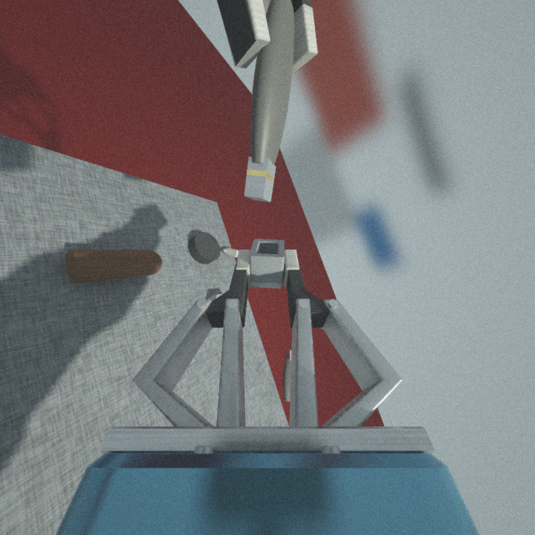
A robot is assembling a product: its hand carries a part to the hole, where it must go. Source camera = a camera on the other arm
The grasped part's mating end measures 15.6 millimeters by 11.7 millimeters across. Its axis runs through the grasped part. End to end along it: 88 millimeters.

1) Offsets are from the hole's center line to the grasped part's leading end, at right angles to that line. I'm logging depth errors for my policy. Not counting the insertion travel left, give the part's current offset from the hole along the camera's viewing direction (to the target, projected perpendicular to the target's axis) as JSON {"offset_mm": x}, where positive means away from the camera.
{"offset_mm": 10.0}
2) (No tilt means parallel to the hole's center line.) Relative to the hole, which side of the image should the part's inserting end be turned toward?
Right
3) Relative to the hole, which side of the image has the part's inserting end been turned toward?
Left
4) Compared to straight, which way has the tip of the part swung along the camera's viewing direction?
Toward the camera
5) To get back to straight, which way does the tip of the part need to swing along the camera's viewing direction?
Away from the camera
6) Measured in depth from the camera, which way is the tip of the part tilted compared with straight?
Toward the camera
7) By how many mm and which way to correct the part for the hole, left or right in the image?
6.5 mm right
